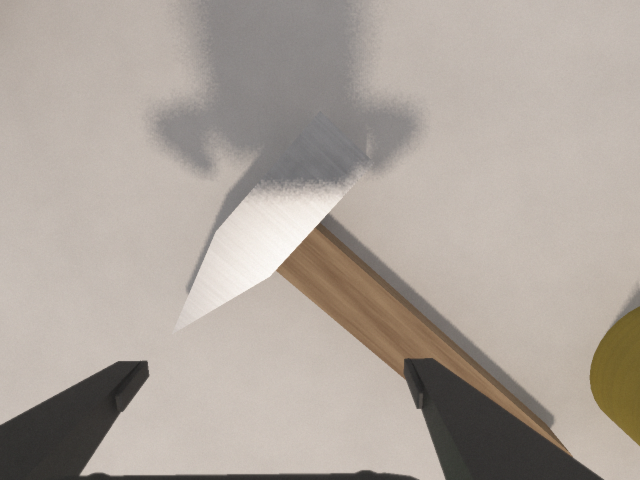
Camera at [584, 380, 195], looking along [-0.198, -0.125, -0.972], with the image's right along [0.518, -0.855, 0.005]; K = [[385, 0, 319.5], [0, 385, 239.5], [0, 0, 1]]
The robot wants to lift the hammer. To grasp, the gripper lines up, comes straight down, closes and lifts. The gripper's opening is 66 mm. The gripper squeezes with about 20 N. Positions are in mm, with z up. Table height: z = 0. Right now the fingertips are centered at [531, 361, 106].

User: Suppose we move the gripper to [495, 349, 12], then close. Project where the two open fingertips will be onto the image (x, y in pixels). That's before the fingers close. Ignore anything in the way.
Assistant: [217, 331] and [344, 330]

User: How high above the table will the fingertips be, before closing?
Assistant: 12 mm

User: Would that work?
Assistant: No
